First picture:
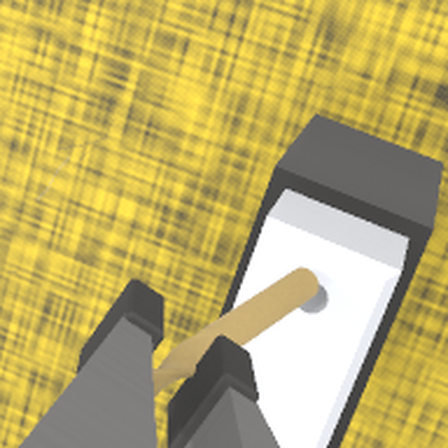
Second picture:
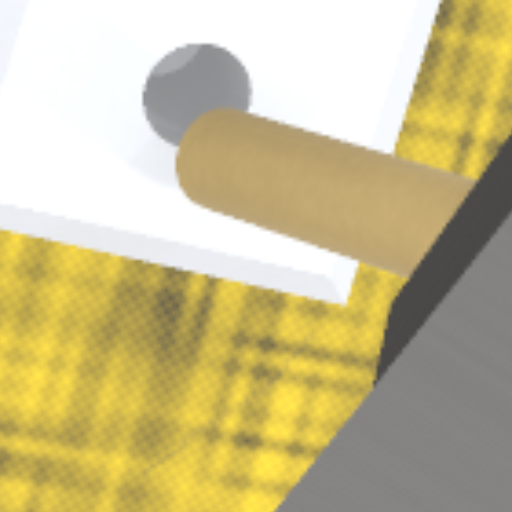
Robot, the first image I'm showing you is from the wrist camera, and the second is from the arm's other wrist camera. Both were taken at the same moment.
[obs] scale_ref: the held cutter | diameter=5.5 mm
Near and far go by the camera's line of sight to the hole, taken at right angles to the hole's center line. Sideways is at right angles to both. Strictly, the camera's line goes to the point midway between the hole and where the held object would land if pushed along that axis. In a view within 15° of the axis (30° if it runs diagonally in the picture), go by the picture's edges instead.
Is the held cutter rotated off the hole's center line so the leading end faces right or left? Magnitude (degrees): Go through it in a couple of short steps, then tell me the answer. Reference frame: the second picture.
Leading end at (215, 156)
20 mm back along its center line: (424, 223)
If it were straight, that would be at (281, 272)
The difference has a component of 148.9 px right
At about 20.94 px/mm, that's 148.9 / 20.94 = 7.1 mm
Its rear end leans asin(7.1 / 20) = 21° that way, so its leading end points left
Answer: left, 21 degrees
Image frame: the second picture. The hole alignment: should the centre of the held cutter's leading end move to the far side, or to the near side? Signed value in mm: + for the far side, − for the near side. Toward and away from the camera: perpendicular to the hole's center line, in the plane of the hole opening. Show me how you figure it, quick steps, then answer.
The second picture: leading end at (215, 156), hole at (197, 96)
The first picture: leading end at (306, 281), hole at (311, 297)
Let g be the gap along the axis, d the offset away from the second picture's camera, and s the offset to the right in the second picture
s ≈ -0.8 mm
In the second picture it looks 3.3 mm out along the axis: 0.3 g + 0.95 d + 0.01 s = 3.3
In the first picture it looks -2.1 mm out along the axis: 0.4 g - 0.62 d + 0.67 s = -2.1
Solving: g = 1.0 mm, d = 3.2 mm
Answer: -3.2
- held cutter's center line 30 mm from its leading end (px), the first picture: (201, 352)
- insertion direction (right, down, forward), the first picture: [0.29, -0.22, 0.93]
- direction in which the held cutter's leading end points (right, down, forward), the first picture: [0.62, -0.24, 0.75]
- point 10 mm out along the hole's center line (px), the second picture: (227, 147)
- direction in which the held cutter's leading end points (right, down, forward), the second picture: [-0.62, -0.04, 0.78]
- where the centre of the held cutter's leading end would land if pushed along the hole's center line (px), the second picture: (212, 151)
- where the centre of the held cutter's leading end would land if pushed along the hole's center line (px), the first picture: (307, 279)
